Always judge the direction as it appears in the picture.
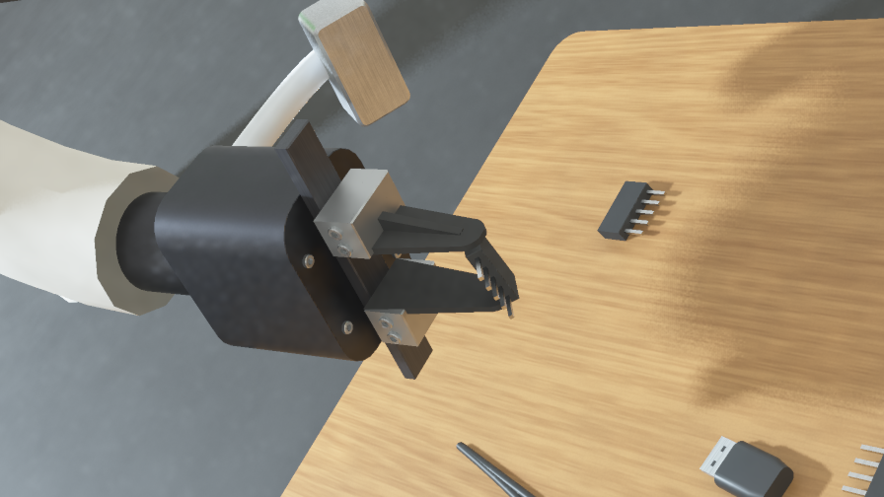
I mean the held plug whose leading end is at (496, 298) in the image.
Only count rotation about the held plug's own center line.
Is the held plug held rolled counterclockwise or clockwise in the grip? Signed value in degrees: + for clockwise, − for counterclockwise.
-10
